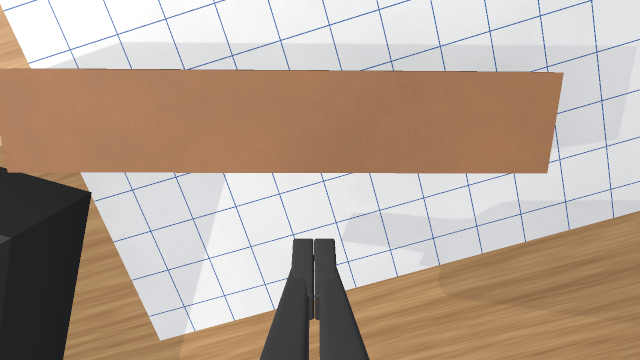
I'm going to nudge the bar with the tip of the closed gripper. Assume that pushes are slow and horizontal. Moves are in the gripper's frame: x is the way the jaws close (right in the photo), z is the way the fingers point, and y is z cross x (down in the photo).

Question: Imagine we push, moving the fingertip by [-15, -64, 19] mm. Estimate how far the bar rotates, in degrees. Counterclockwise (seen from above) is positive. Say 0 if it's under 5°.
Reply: 0
